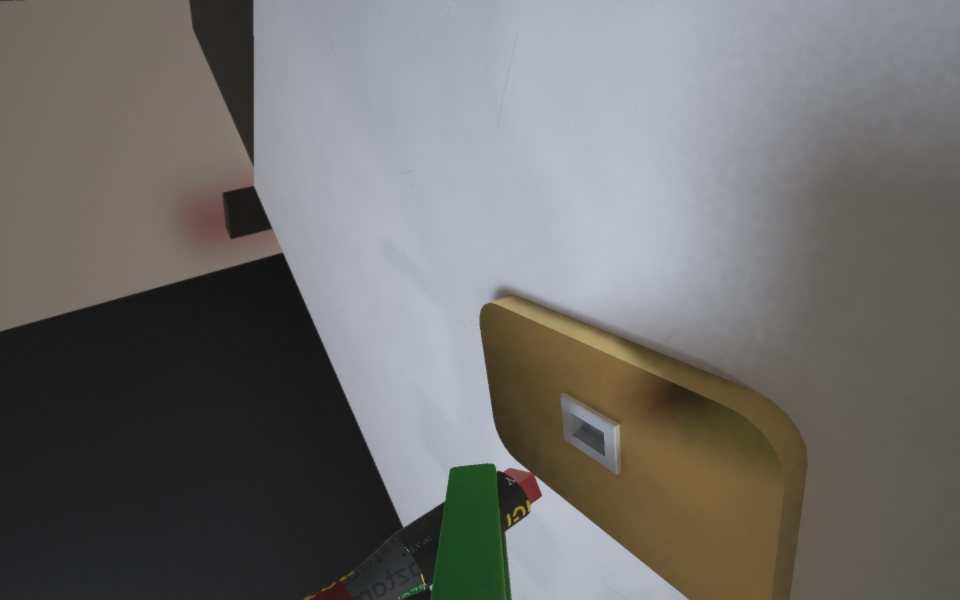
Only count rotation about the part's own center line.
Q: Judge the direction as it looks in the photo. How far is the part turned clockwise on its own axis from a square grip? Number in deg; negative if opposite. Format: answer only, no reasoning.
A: -24
